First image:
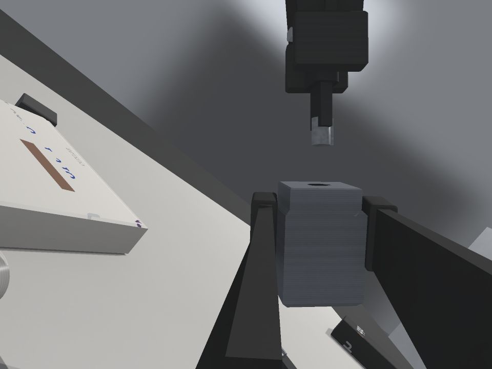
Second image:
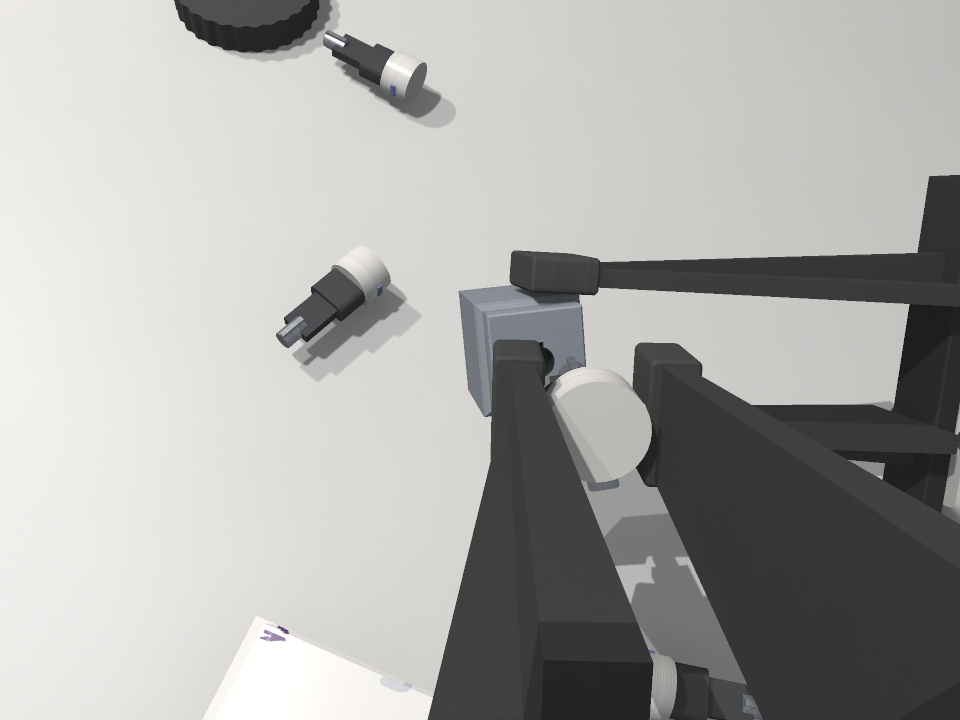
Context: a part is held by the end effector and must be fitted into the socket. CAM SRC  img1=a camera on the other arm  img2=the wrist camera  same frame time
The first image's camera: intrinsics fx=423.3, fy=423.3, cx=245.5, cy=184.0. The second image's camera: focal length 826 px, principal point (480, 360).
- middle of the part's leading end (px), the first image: (321, 145)
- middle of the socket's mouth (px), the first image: (317, 184)
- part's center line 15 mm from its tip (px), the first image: (320, 95)
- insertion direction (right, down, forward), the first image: [-0.02, 0.99, 0.11]
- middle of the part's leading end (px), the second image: (572, 375)
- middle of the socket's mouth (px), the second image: (539, 362)
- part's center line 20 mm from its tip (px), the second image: (584, 402)
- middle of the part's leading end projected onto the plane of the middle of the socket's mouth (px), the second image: (557, 362)
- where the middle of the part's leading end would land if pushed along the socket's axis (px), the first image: (319, 186)
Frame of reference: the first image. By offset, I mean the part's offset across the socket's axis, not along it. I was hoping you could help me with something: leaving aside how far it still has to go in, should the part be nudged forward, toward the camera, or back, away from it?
back
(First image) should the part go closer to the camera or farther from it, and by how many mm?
farther from the camera, 3.7 mm
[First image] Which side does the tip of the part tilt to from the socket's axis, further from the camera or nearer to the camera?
nearer
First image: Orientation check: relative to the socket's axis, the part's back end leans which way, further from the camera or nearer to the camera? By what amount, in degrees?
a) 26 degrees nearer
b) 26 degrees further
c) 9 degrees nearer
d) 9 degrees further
d
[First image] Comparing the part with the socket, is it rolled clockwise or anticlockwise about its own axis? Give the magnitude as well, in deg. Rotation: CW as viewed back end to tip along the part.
anticlockwise, 4 degrees
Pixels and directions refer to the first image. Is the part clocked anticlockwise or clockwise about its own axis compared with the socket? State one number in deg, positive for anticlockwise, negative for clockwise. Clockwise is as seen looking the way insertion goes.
4
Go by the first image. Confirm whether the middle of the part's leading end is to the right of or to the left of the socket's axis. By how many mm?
right, 0.5 mm
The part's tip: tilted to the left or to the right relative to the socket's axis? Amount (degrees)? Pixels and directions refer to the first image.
right, 2 degrees
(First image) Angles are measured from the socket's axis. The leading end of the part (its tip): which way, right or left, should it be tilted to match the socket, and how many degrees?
Left, 2°
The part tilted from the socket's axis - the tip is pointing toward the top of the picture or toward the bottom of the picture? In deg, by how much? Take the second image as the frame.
up, 1 degree
